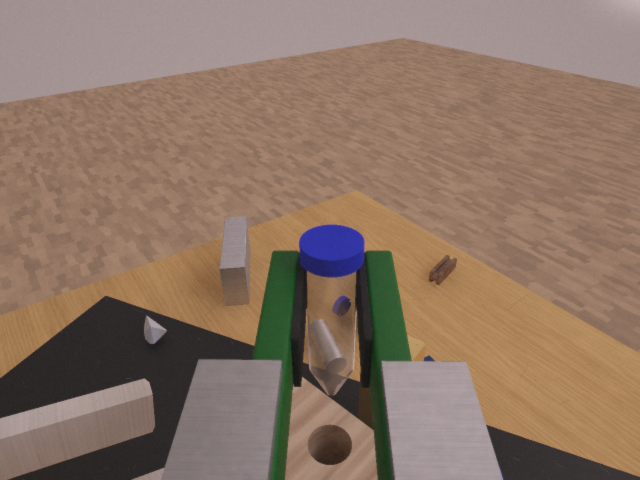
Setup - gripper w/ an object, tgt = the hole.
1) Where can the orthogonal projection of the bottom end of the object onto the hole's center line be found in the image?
(330, 389)

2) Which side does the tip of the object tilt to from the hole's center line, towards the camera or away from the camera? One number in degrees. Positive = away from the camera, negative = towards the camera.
0

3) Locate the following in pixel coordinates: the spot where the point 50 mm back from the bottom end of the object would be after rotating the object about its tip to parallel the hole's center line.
(332, 285)

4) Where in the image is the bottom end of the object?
(331, 391)

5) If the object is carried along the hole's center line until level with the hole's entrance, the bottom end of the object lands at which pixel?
(331, 446)

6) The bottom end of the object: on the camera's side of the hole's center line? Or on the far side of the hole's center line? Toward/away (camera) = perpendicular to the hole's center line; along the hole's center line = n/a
Camera's side

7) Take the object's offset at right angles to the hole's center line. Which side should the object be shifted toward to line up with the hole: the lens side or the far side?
the far side

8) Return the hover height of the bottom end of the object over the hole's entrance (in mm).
34.1 mm

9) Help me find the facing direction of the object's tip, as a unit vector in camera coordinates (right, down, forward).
[0.01, 0.84, 0.54]

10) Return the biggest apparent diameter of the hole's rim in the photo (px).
45 px

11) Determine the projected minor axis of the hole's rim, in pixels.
40 px

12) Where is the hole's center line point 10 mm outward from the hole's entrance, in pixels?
(329, 429)

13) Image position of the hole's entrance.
(329, 444)

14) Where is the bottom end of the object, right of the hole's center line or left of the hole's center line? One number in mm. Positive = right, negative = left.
+0.5

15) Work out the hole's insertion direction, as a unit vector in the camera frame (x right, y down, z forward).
[0.01, 0.84, 0.55]
